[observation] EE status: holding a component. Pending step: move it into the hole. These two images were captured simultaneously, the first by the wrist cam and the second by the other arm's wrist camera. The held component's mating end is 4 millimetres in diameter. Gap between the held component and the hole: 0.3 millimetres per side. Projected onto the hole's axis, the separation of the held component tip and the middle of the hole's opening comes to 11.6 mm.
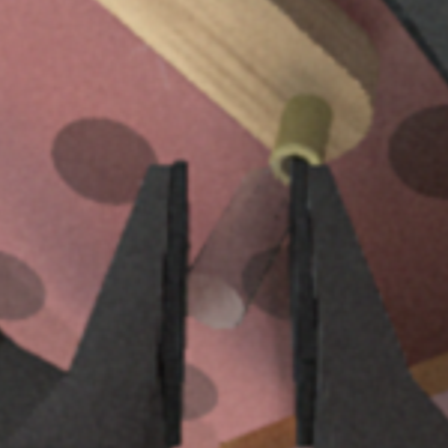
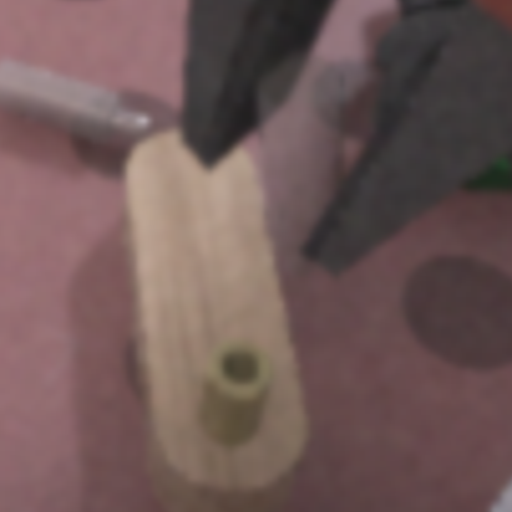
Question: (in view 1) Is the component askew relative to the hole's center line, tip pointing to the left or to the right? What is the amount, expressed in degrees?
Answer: 11° right

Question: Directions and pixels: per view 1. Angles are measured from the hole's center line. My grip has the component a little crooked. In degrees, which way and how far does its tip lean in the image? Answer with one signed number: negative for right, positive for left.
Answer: -11°

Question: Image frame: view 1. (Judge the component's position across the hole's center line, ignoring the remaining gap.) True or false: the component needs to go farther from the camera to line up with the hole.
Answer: True

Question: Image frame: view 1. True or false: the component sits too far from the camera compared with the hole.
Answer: False
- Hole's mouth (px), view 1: (296,166)
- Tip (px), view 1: (286,167)
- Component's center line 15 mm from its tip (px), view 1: (246,238)
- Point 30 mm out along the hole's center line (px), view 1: (263,313)
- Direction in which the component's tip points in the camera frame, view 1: [0.35, -0.63, 0.70]
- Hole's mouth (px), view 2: (240,367)
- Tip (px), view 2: (301,263)
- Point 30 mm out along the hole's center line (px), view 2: (275,214)
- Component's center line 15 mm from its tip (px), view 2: (300,168)
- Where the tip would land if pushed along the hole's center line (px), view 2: (286,317)
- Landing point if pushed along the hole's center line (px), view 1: (298,116)
